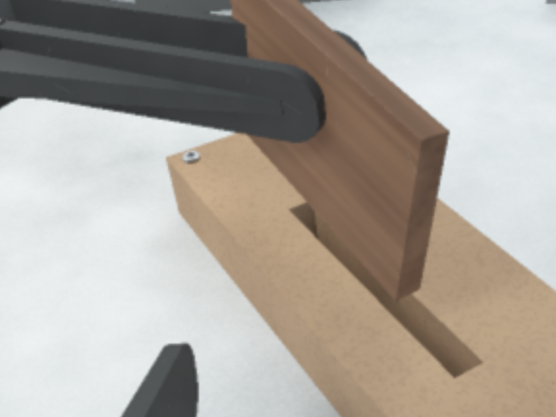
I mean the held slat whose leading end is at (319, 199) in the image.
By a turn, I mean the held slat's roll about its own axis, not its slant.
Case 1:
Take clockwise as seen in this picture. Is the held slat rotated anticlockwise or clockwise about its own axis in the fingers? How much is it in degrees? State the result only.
Clockwise, 27°
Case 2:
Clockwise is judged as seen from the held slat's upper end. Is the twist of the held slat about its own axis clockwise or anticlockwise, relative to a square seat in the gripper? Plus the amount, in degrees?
Clockwise, 27°
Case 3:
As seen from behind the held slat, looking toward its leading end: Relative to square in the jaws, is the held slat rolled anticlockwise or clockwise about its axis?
Clockwise
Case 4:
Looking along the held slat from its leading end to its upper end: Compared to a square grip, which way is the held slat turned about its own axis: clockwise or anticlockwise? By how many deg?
Anticlockwise, 27°
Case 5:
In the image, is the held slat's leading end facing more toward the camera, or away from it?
Away
